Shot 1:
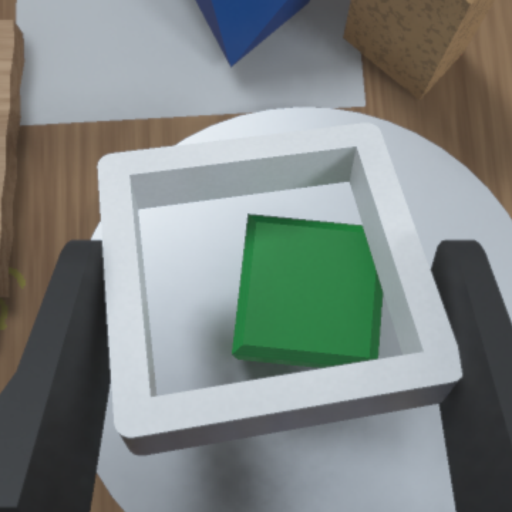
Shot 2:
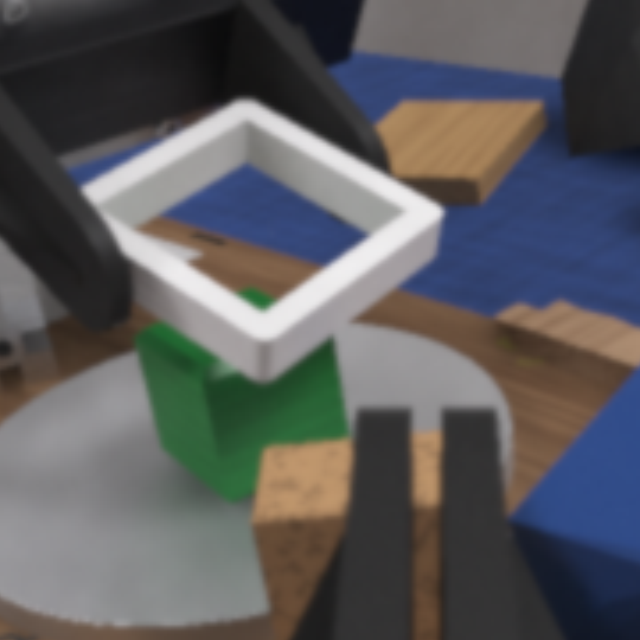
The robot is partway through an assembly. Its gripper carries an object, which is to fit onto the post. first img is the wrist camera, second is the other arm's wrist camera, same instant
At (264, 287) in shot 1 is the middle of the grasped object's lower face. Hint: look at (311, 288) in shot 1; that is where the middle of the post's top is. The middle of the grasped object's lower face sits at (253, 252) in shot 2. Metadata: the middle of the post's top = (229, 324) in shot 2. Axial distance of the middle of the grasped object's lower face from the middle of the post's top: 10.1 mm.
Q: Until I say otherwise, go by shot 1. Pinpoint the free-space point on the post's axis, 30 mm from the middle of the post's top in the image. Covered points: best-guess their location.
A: (327, 255)

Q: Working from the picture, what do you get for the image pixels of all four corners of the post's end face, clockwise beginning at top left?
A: (256, 221), (378, 234), (369, 357), (242, 344)

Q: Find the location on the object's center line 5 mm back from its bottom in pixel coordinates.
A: (265, 271)

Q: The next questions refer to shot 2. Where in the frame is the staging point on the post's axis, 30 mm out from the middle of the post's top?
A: (195, 155)

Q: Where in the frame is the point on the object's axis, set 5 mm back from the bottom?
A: (253, 229)

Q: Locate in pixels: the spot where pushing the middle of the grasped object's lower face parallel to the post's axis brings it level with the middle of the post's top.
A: (263, 305)

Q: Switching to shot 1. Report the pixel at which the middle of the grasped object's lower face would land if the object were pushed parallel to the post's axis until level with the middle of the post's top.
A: (265, 296)

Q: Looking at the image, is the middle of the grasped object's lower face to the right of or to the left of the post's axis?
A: left

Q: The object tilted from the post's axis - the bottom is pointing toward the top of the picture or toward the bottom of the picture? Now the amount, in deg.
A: down, 21 deg

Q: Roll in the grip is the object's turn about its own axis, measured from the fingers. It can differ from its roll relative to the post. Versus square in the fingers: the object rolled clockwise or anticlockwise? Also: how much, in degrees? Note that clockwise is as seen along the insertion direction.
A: anticlockwise, 11 deg

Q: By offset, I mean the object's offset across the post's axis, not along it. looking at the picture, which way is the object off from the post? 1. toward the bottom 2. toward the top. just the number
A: 1

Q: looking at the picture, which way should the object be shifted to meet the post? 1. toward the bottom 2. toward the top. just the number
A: 2

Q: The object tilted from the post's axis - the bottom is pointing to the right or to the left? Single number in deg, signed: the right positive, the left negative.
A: -1

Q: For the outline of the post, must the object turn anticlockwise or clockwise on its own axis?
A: clockwise
